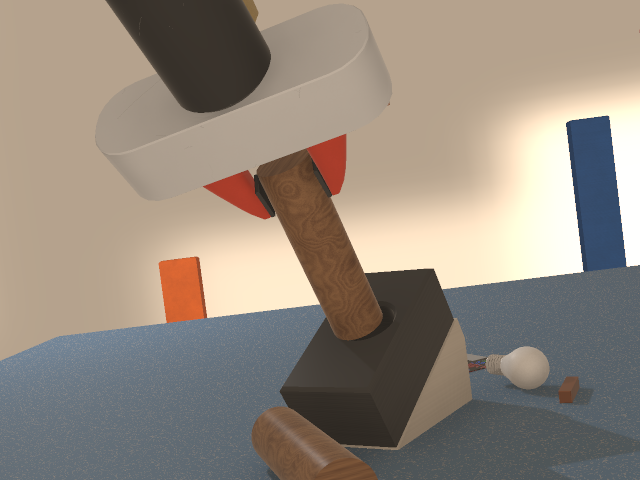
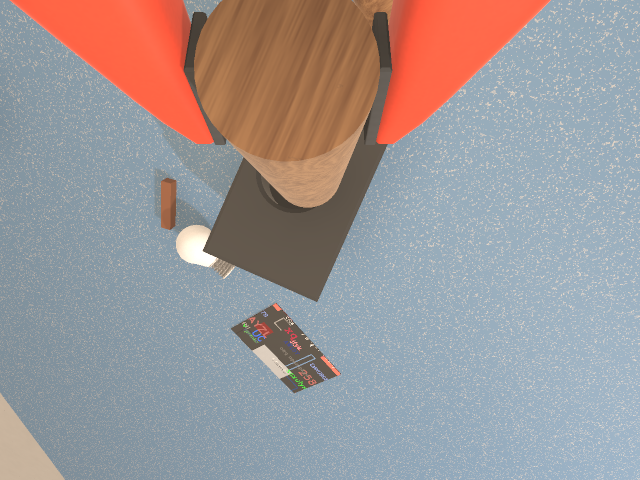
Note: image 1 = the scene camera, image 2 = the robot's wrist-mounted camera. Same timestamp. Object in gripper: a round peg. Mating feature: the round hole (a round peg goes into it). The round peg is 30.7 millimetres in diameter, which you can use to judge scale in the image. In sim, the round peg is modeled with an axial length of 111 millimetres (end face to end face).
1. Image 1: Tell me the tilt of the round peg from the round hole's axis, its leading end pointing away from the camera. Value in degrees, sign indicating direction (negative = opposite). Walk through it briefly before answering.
Leading end at [358, 322]
50 mm back along its center line: [326, 254]
If it were straight, that would be at [326, 254]
The difference has a component of 0.0 px nearer to the camera
At about 0.82 px/mm, that's 0.0 / 0.82 = 0.0 mm
Its rear end leans asin(0.0 / 50) = 0° that way
=> 0
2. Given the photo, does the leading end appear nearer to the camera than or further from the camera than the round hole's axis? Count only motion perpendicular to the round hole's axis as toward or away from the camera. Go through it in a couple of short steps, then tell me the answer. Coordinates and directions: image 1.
Leading end at [358, 322], round hole at [367, 320]
Gap along the axis ≈ 0.2 mm
Pushed straight in, it lands at [358, 323]
Its miss has a component of 1.3 px further from the camera
Scale that way ≈ 0.93 px/mm
Offset = 1.3 / 0.93 = 1.4 mm
=> further
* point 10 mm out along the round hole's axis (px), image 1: [361, 307]
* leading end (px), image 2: [307, 174]
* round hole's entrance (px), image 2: [295, 173]
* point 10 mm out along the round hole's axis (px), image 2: [293, 170]
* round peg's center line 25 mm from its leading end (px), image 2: [305, 164]
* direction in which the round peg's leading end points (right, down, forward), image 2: [0.00, -0.02, 1.00]
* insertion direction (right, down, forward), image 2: [0.00, -0.02, 1.00]
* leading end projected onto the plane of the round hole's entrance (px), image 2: [307, 174]
